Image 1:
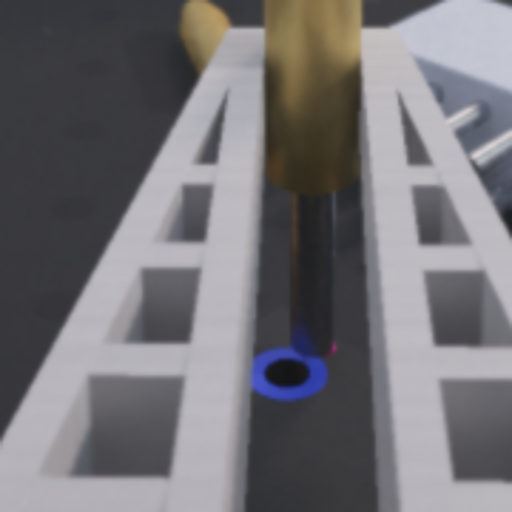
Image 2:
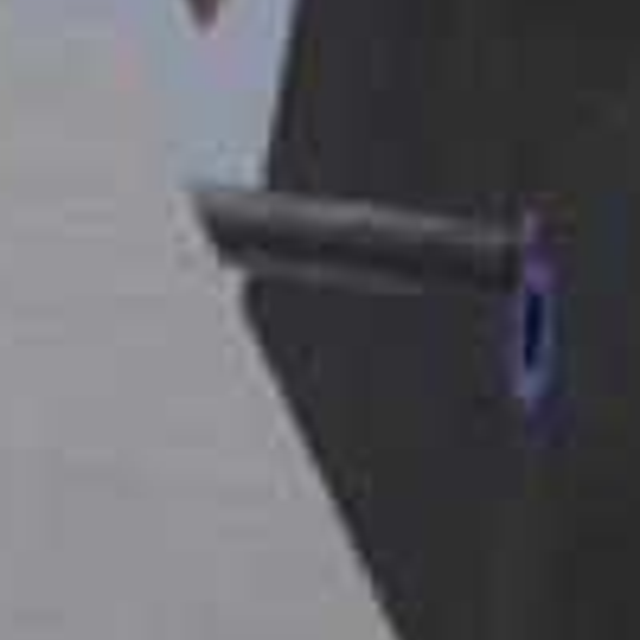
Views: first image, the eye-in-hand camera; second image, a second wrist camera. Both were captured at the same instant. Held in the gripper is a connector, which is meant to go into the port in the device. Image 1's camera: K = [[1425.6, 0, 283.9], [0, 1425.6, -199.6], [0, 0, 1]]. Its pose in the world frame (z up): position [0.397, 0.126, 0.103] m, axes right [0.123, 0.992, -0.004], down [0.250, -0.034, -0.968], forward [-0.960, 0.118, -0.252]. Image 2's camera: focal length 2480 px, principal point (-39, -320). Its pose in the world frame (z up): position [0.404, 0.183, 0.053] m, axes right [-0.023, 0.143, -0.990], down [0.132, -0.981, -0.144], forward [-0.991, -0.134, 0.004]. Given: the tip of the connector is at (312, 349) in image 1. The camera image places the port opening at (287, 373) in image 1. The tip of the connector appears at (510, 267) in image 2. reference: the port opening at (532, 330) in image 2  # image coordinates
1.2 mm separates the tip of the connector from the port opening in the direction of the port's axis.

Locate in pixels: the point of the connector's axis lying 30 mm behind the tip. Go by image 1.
(312, 43)
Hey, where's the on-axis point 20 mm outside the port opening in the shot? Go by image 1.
(286, 172)
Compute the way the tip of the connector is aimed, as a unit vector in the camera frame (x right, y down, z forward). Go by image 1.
[0.00, 0.97, 0.25]
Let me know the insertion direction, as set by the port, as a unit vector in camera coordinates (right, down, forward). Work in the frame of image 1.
[0.00, 0.97, 0.25]
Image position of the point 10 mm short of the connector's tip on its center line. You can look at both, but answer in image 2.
(311, 238)
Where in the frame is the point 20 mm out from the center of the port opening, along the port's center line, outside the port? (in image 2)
(129, 271)
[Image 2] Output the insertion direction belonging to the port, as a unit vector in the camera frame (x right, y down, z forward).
[0.99, 0.14, 0.00]
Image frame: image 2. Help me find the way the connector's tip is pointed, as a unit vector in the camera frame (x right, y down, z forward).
[0.99, 0.14, 0.00]
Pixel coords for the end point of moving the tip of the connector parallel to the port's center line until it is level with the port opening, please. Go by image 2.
(535, 271)
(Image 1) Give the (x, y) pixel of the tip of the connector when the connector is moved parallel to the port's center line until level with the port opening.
(312, 360)
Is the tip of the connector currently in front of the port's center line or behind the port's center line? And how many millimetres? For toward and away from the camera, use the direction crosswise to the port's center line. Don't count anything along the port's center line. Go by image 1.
Behind, 1.8 mm
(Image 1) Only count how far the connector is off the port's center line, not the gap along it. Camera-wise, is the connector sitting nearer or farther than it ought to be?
farther
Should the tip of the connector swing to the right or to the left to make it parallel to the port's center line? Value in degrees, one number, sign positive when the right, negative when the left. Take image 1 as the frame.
0.0
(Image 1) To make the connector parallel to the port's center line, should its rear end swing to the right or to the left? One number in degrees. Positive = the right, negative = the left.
0.0
